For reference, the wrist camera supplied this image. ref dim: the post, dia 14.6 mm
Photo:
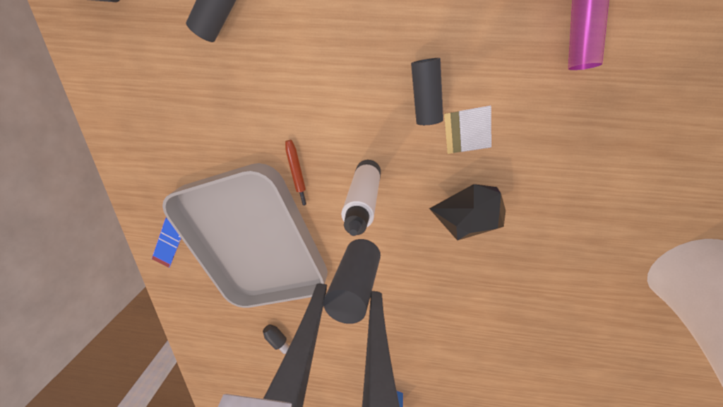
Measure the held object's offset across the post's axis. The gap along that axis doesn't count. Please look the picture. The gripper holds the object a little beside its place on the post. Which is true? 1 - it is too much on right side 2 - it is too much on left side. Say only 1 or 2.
1
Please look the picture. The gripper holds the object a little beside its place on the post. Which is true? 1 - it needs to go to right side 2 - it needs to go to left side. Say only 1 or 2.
2
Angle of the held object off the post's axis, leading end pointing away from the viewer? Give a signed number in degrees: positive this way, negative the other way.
2.2
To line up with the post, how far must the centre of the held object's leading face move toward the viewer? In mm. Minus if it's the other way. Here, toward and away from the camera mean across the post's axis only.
3
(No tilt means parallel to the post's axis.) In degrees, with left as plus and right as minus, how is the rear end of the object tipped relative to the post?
+5.7°
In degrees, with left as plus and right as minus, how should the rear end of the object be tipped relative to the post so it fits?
-5.7°
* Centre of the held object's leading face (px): [363, 253]
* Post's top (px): [353, 232]
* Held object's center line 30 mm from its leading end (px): [349, 293]
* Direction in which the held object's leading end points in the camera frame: [0.21, -0.43, 0.88]
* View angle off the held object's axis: 36.8°
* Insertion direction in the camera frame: [0.12, -0.48, 0.87]
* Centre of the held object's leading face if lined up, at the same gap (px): [350, 246]
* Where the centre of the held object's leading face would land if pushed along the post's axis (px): [365, 239]
